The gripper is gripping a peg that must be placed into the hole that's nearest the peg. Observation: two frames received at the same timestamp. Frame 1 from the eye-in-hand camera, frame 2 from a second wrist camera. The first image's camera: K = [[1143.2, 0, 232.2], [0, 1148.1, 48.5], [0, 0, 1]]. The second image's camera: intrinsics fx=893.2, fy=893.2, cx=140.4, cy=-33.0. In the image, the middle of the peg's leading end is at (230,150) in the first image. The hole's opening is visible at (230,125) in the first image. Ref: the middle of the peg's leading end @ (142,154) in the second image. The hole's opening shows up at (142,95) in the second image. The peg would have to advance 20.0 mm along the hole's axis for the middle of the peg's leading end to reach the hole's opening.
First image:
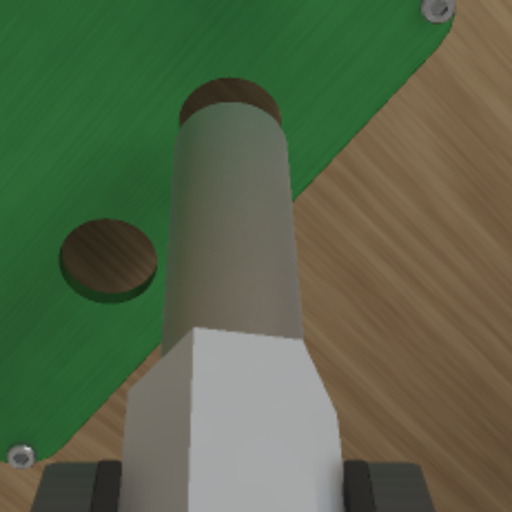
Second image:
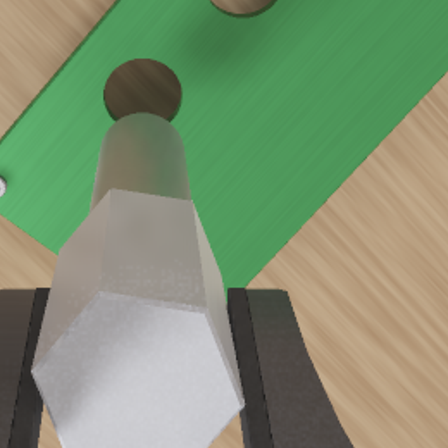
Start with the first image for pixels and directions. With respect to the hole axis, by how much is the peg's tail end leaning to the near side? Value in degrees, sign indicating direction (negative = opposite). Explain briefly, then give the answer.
Tip at (230,150)
50 mm back along its center line: (233,389)
If it were straight, that would be at (230,347)
The difference has a component of 44.6 px to the far side
At about 7.15 px/mm, that's 44.6 / 7.15 = 6.2 mm
Its tail end leans asin(6.2 / 50) = 7° that way, so its tip points to the near side
=> -7

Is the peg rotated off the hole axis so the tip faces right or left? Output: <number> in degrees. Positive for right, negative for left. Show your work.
Tip at (230,150)
50 mm back along its center line: (233,389)
If it were straight, that would be at (230,347)
The difference has a component of 3.3 px right
At about 8.61 px/mm, that's 3.3 / 8.61 = 0.4 mm
Its tail end leans asin(0.4 / 50) = 0° that way
=> 0

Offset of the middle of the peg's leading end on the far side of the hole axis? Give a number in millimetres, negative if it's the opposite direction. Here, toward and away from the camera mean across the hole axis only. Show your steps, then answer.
The first image: tip at (230,150), hole at (230,125)
The second image: tip at (142,154), hole at (142,95)
Let g be the gap along the axis, d the offset away from the first image's camera, and s the offset to the right in the first image
s ≈ 0.1 mm
In the first image it looks 3.9 mm out along the axis: 0.43 g + 0.9 d = 3.9
In the second image it looks 12.0 mm out along the axis: 0.36 g - 0.93 d - 0.01 s = 12.0
Solving: g = 19.9 mm, d = -5.2 mm
=> -5.2
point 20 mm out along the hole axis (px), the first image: (229,180)
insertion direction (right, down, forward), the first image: [0.00, -0.37, 0.93]
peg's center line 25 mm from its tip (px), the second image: (141,197)
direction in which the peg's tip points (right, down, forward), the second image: [0.01, -0.10, 0.99]
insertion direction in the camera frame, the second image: [0.00, -0.23, 0.97]
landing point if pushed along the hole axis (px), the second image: (142,116)
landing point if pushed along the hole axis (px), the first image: (230,98)

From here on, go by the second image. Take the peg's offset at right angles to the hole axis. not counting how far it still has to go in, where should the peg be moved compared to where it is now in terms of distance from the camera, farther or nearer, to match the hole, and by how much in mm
nearer, 5.1 mm

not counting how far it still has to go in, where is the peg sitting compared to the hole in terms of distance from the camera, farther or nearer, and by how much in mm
farther, 5.1 mm

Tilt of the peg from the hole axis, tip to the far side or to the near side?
far side

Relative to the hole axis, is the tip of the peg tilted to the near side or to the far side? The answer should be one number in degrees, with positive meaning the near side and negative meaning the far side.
-7
